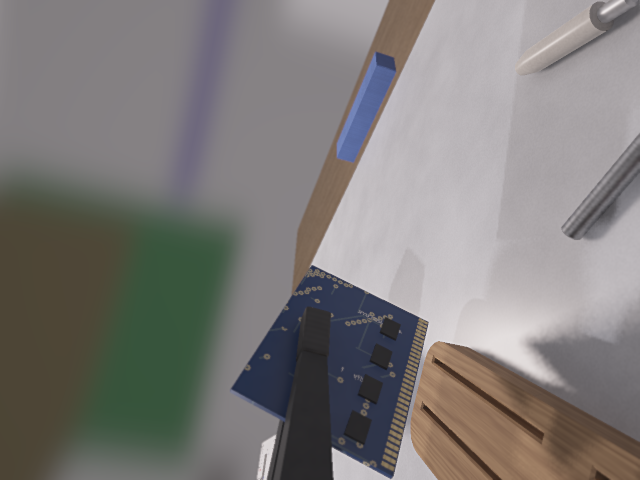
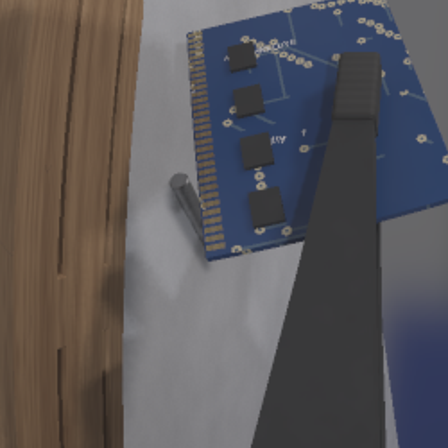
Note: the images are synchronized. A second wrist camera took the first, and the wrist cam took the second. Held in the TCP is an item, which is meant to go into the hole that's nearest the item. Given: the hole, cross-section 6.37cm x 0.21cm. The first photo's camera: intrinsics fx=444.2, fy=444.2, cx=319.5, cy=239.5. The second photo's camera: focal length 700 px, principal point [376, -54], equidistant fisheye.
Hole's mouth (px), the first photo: [475, 390]
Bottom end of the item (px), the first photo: [413, 387]
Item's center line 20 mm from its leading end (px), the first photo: [357, 358]
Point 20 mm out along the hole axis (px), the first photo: [420, 380]
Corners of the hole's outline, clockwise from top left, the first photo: [434, 357], [540, 431], [538, 439], [433, 362]
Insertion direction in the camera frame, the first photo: [0.95, 0.23, 0.20]
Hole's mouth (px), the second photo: [115, 127]
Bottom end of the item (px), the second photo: [194, 133]
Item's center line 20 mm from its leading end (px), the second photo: [284, 112]
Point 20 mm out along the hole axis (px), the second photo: [193, 137]
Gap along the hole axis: 21 mm
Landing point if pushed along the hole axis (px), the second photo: [109, 123]
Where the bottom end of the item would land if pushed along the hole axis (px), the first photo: [471, 397]
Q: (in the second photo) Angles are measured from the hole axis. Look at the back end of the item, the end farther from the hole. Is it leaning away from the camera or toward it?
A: Away
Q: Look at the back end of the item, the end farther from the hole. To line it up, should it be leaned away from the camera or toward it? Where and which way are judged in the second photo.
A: Toward it
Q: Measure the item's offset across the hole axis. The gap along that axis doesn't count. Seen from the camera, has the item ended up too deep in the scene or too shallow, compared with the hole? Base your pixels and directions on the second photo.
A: Too shallow
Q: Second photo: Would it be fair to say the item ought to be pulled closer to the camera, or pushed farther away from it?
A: pushed
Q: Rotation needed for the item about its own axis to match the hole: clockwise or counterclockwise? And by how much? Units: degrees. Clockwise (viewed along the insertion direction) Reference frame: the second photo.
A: 37 degrees counterclockwise
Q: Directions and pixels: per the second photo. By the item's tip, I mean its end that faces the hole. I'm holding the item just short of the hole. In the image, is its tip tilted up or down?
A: Down
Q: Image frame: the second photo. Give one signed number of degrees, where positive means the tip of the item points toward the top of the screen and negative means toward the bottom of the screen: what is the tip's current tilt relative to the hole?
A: -18
